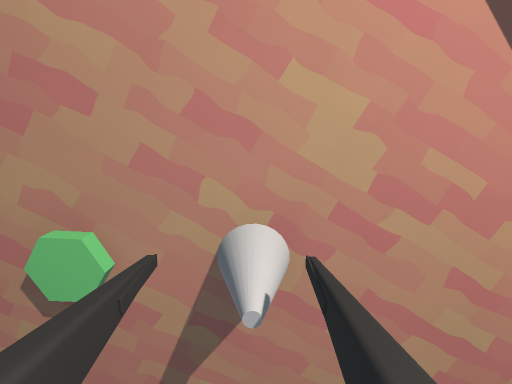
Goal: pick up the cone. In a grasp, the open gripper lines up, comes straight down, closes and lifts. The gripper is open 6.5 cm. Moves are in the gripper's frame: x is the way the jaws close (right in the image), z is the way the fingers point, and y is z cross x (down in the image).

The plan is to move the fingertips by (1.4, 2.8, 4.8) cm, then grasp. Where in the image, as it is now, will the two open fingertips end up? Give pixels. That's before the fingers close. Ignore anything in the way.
(210, 262) and (310, 263)

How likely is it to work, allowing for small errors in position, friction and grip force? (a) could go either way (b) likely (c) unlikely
b

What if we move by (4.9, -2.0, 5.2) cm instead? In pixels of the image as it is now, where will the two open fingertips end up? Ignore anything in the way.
(264, 190) and (369, 191)

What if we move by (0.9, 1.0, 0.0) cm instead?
(179, 280) and (324, 281)
